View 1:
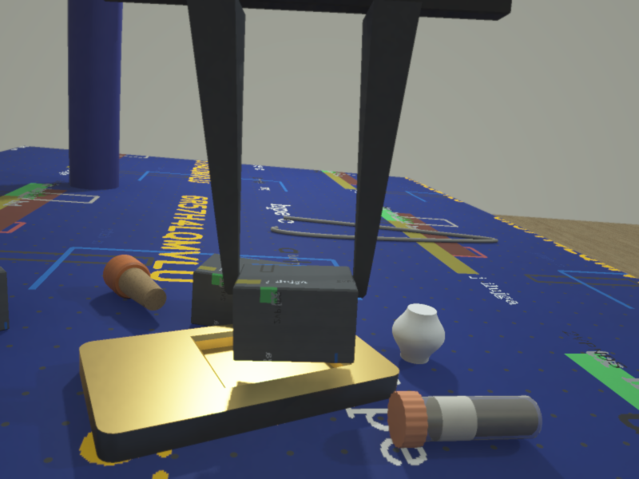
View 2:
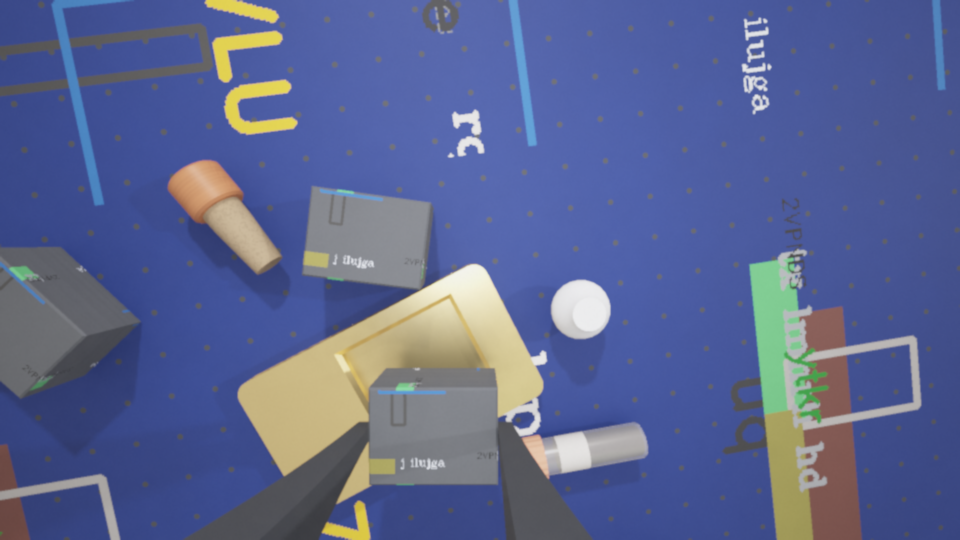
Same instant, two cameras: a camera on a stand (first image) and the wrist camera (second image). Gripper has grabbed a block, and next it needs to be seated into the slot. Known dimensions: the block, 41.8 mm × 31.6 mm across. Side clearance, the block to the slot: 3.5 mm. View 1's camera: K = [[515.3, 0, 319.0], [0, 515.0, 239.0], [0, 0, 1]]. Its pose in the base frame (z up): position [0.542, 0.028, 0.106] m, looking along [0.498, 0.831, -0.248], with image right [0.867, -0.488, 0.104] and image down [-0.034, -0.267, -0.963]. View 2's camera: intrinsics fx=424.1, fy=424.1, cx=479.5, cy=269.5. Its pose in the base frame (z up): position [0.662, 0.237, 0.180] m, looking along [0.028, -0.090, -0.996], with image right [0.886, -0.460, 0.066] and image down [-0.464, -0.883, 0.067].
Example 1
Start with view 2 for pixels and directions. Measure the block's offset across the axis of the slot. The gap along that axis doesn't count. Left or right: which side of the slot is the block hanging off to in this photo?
right

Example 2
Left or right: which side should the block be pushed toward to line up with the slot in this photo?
left

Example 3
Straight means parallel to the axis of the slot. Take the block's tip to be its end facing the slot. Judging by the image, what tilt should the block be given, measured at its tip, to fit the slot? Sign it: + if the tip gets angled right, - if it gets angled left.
-4°

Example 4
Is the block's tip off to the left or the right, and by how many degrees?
The right, 4°

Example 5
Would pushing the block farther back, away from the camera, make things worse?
Yes

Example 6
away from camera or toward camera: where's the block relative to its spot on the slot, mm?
away from camera, 11.1 mm

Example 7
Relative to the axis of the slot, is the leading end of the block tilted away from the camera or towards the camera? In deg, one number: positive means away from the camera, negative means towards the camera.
+2

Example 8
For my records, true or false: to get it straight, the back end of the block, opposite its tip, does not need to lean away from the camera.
False

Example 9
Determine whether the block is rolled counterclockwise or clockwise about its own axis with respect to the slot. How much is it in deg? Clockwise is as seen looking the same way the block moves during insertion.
clockwise, 28°

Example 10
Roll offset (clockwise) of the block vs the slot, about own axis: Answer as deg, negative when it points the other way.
+28
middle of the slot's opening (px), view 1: (269, 350)
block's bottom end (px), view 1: (294, 344)
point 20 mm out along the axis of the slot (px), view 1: (273, 303)
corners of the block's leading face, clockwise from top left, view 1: (244, 328), (344, 330), (352, 363), (234, 361)
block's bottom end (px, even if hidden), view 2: (440, 408)
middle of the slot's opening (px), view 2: (417, 369)
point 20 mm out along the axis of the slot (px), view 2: (413, 385)
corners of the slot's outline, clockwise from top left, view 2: (340, 356), (448, 299), (492, 381), (386, 438)
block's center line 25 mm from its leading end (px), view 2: (433, 434)
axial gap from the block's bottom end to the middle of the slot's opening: 9.5 mm
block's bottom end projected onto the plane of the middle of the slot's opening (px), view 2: (441, 399)
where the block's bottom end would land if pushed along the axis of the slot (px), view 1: (292, 367)
